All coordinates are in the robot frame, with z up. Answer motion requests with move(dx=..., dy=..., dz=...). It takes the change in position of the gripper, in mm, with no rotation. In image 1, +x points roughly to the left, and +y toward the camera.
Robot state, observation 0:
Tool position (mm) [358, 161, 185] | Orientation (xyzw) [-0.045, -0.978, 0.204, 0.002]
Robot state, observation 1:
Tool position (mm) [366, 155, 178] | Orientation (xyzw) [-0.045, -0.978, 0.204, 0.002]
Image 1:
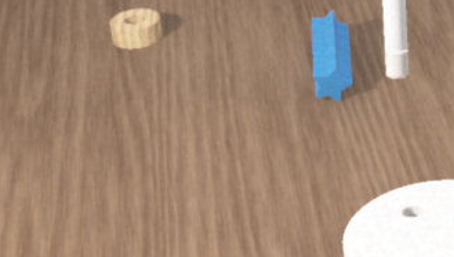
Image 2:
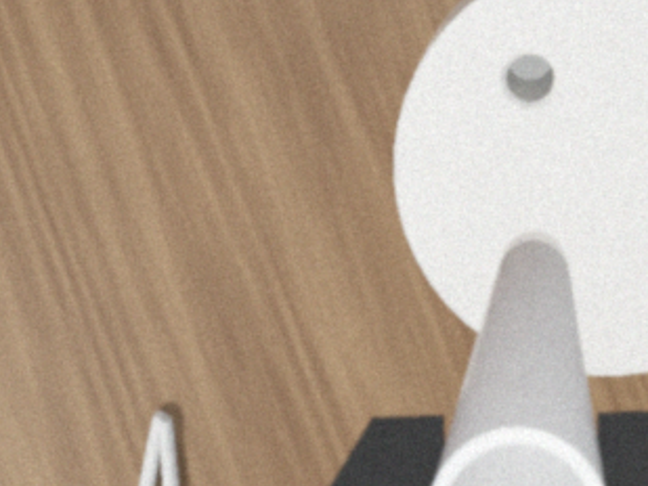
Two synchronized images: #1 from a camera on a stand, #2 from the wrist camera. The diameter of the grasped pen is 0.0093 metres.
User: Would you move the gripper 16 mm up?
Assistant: move(dx=0, dy=0, dz=16)
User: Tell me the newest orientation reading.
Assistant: [-0.045, -0.978, 0.204, 0.002]
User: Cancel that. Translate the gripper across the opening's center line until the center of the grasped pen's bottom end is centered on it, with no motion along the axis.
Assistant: move(dx=-1, dy=-9, dz=0)
